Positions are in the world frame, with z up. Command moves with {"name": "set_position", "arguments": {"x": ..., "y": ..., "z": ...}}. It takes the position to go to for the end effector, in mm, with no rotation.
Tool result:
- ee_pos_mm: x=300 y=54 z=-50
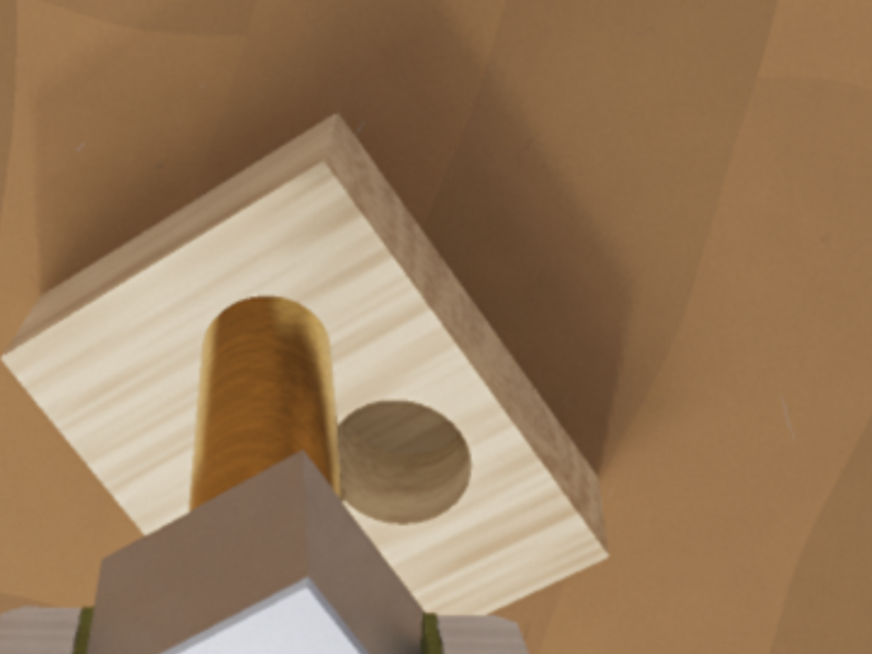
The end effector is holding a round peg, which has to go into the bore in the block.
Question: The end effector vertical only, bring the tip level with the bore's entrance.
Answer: {"name": "set_position", "arguments": {"x": 300, "y": 54, "z": -65}}

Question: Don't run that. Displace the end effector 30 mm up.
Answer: {"name": "set_position", "arguments": {"x": 300, "y": 54, "z": -20}}
